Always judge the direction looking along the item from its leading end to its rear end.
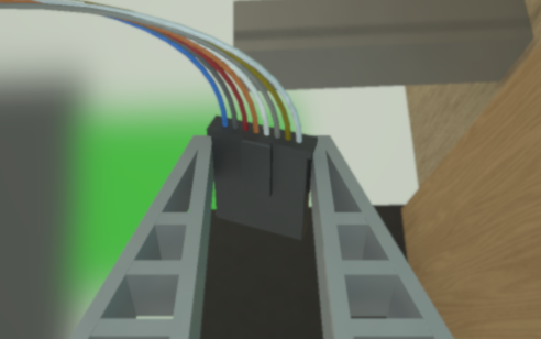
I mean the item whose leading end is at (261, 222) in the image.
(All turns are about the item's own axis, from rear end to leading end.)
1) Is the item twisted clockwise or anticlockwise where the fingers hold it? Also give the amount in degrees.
19° anticlockwise
